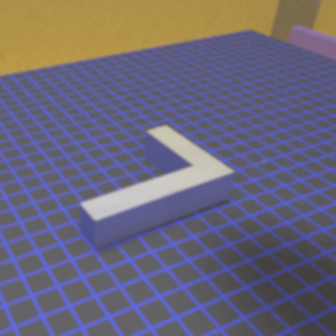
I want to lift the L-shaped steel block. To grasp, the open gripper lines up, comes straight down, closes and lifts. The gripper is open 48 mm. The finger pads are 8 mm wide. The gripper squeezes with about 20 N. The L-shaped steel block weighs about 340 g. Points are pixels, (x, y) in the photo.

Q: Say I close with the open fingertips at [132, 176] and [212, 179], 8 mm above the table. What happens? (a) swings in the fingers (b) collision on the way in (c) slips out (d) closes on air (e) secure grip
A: b
